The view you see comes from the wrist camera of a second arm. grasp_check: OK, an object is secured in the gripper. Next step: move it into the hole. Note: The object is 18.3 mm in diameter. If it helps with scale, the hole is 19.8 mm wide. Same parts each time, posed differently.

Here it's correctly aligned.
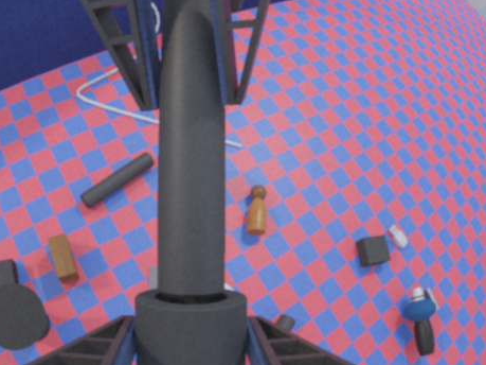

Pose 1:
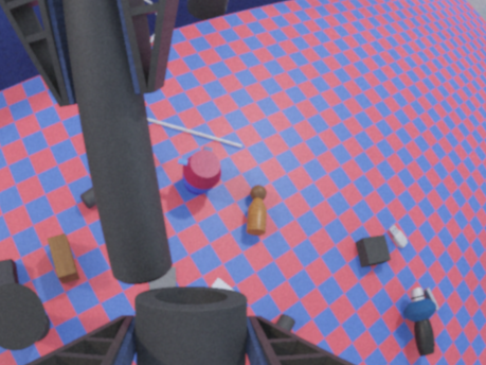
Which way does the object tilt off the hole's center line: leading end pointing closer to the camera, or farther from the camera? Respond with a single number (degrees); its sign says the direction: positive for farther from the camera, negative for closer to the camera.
18

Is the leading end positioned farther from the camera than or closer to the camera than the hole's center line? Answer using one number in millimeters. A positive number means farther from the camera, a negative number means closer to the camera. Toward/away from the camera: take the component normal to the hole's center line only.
11.9

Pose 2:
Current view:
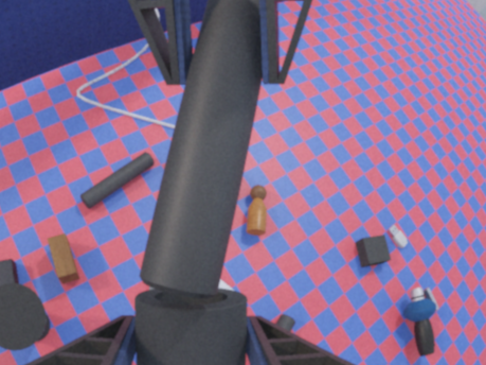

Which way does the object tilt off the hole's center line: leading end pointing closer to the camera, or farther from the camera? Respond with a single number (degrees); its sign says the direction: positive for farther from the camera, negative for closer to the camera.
-4

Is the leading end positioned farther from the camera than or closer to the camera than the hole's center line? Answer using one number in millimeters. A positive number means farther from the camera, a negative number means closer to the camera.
-16.3

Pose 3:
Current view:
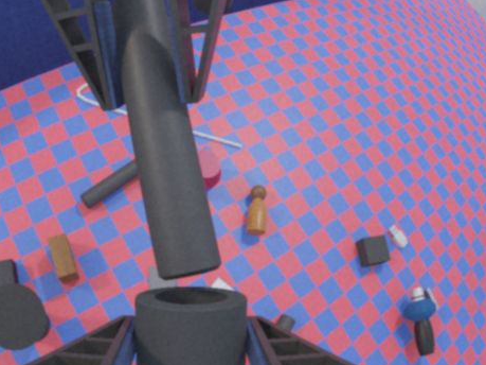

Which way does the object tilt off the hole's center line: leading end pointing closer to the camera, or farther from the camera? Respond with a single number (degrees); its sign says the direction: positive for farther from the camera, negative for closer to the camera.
-5

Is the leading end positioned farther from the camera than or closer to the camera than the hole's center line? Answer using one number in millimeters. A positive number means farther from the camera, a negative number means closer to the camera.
4.9

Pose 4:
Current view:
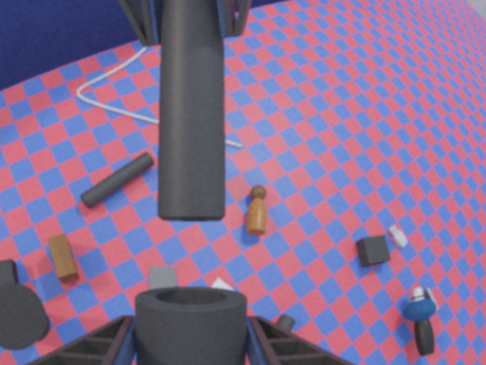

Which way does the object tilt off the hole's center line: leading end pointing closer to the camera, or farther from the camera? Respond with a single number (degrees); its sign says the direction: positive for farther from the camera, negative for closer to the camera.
0

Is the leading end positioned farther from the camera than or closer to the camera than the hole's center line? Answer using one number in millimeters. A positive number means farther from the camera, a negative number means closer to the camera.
0.1
